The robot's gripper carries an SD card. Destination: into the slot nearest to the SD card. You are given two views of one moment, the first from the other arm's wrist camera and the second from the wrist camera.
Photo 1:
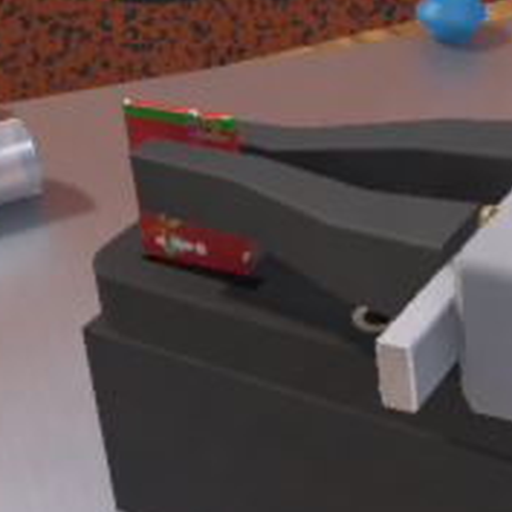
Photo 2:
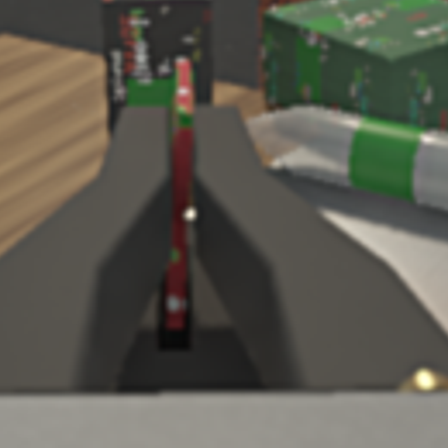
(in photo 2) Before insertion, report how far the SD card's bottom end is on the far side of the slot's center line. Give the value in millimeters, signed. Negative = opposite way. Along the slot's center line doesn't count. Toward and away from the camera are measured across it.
1.3
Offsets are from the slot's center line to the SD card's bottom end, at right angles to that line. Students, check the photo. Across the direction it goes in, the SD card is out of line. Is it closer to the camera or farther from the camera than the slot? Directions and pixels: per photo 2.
Farther
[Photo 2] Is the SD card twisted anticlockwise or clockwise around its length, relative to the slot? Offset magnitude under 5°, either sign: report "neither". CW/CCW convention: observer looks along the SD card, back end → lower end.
neither
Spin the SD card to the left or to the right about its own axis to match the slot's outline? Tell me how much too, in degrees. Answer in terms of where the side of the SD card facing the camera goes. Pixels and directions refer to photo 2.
left, 1°
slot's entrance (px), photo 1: [203, 267]
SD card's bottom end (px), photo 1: [197, 261]
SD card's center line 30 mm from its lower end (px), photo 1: [179, 118]
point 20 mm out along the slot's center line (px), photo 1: [191, 177]
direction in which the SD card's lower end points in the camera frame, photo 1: [0.03, 0.88, 0.47]
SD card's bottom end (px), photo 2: [174, 282]
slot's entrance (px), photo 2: [174, 292]
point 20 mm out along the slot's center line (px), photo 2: [170, 172]
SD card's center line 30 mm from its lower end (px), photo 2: [183, 96]
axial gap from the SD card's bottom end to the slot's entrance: 0.8 mm
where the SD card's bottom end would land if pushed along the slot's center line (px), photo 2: [174, 287]
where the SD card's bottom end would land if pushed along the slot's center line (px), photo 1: [198, 265]
